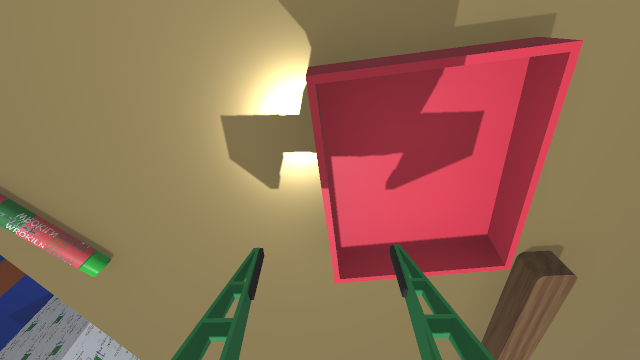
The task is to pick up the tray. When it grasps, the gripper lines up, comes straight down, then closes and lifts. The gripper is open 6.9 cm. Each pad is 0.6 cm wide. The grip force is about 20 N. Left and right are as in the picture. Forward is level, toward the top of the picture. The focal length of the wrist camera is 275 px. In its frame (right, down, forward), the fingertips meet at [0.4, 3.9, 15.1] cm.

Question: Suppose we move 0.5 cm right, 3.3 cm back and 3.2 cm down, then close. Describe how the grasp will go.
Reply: It's held firmly, and lifts cleanly.

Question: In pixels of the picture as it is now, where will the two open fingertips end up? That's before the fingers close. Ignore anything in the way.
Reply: [283, 252] and [380, 250]
